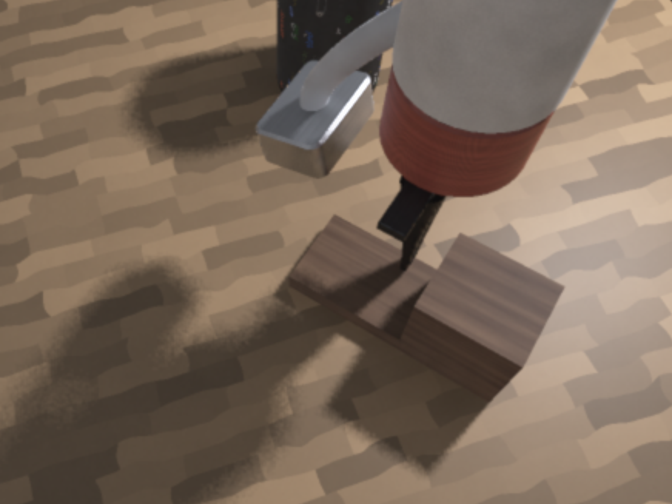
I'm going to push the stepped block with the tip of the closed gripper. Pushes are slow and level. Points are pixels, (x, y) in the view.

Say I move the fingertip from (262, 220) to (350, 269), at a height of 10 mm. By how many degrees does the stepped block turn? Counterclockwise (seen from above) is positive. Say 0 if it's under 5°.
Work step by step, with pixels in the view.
In the view, it goes mostly right.
The center of mass is at (449, 310). Projected to the push's height, it's at (443, 320).
The push's line passes through the center of mass.
Pushing right, through the center of mass, slides it with almost no turn.
Answer: 0
